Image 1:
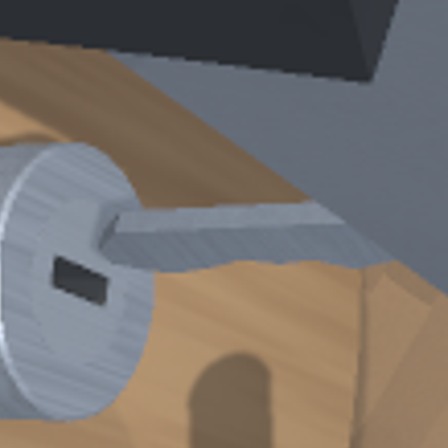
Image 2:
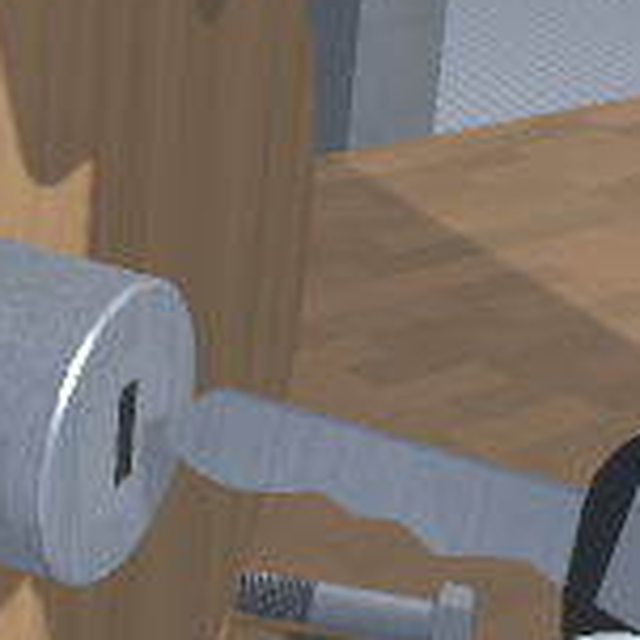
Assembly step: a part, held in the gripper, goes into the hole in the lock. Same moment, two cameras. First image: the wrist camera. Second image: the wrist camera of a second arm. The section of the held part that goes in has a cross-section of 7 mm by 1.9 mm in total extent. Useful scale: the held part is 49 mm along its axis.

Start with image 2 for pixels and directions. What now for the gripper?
Tilt the part's back end 2° nearer to the camera, pivoting on its tip. Twist it 15° anticlockwise, as seen from its back end. Move the part 1.5 mm toward the bottom of the picture and 2.4 mm nearer to the camera. Then guide it straight in.
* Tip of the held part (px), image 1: (107, 246)
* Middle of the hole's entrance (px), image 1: (80, 281)
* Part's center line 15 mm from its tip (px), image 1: (274, 239)
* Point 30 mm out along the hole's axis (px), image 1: (423, 280)
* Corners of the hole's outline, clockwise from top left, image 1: (54, 253), (109, 278), (104, 308), (49, 285)
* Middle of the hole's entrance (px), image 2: (125, 433)
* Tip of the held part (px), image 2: (171, 425)
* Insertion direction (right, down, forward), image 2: [-0.90, -0.21, 0.39]
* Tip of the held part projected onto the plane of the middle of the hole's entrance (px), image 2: (144, 417)
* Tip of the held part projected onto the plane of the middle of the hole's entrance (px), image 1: (84, 247)
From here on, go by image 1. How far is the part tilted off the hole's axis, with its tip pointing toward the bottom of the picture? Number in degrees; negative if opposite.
+1
